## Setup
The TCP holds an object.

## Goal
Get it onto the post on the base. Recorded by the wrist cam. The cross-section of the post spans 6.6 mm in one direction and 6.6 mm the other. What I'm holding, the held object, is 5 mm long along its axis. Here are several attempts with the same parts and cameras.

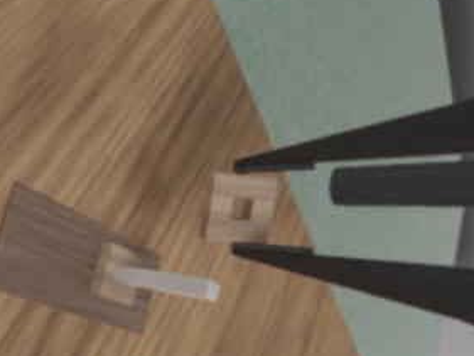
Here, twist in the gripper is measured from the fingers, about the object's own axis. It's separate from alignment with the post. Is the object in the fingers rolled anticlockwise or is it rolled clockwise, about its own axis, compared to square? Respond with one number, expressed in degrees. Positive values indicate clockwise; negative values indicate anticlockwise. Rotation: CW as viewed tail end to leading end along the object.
3

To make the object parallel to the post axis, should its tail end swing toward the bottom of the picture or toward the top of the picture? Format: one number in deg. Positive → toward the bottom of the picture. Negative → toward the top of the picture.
-12

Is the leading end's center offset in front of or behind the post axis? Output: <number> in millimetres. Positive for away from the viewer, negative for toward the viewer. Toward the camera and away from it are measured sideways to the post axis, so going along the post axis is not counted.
-5.1

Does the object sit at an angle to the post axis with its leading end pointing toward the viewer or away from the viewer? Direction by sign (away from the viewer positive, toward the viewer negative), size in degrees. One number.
30
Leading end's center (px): (233, 206)
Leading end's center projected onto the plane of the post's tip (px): (213, 206)

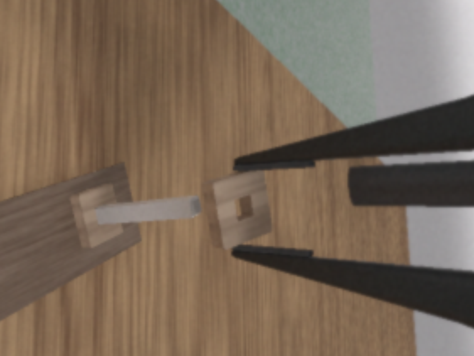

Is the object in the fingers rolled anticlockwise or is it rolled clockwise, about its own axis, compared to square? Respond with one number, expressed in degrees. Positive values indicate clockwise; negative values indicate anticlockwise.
-16

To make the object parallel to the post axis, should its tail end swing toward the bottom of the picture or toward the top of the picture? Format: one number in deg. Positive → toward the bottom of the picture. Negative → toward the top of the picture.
-6

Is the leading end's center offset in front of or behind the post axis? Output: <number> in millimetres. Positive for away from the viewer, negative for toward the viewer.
3.5

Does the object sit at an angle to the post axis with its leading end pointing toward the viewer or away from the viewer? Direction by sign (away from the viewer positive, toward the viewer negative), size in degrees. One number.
21
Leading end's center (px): (231, 207)
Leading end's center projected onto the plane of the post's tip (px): (202, 209)

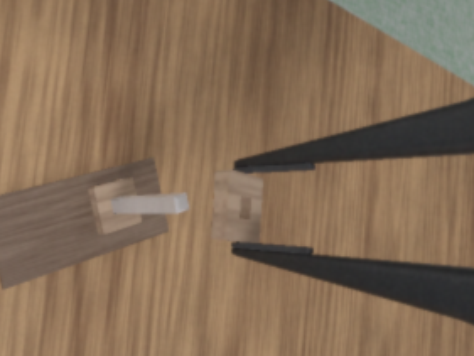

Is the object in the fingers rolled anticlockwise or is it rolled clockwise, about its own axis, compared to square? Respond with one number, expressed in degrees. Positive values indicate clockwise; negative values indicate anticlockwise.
4

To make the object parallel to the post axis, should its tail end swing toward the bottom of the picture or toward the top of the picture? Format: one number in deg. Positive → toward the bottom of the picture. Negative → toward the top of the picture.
-2

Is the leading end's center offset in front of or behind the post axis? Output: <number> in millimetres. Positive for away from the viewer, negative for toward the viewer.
1.5

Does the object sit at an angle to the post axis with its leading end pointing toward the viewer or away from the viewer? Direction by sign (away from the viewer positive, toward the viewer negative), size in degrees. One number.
-14
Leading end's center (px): (230, 207)
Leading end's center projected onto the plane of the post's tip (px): (186, 208)

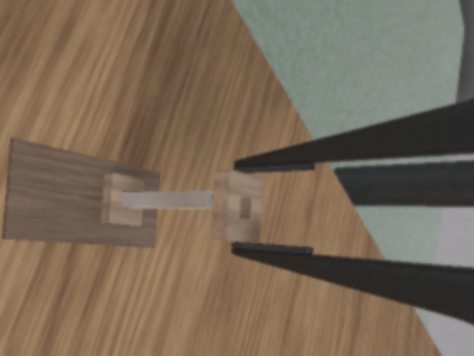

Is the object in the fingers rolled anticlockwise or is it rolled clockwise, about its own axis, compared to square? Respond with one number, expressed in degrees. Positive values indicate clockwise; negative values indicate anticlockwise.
4

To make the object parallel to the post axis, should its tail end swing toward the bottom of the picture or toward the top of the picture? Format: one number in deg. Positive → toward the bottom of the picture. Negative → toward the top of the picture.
0

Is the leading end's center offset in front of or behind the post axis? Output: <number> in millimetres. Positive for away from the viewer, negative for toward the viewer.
-15.4

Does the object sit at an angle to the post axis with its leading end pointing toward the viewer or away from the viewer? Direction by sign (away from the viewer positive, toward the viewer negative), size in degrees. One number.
0
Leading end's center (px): (230, 207)
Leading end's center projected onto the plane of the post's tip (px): (190, 207)

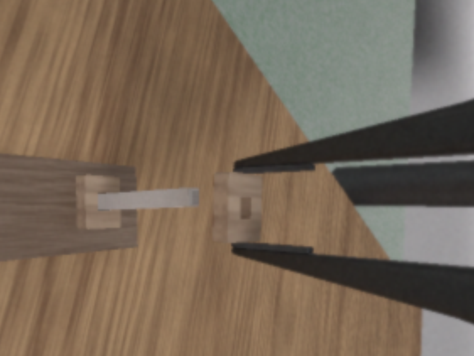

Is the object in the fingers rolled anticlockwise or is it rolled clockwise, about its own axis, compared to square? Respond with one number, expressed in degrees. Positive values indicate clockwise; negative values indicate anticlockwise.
0

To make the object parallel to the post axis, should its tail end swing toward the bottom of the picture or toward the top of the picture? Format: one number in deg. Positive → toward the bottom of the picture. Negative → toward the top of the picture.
-2

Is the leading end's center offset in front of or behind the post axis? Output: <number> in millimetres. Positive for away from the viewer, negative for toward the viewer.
1.2

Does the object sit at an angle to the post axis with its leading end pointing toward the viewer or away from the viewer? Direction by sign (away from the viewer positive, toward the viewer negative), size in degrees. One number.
3
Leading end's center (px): (230, 207)
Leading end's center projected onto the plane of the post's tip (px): (198, 208)

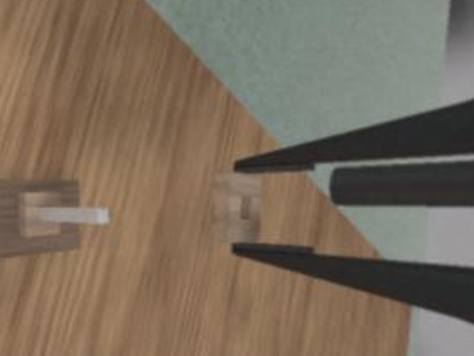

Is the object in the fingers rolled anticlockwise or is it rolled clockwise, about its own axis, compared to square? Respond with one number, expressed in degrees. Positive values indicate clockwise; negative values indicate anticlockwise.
0

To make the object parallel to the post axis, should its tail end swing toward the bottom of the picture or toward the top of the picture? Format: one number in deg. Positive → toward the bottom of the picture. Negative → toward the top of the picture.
0

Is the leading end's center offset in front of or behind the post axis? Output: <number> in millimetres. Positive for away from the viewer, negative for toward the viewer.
-0.4

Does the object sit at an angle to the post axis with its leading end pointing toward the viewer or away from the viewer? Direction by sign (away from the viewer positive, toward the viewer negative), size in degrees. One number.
-2
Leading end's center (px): (230, 207)
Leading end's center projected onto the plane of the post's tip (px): (104, 206)
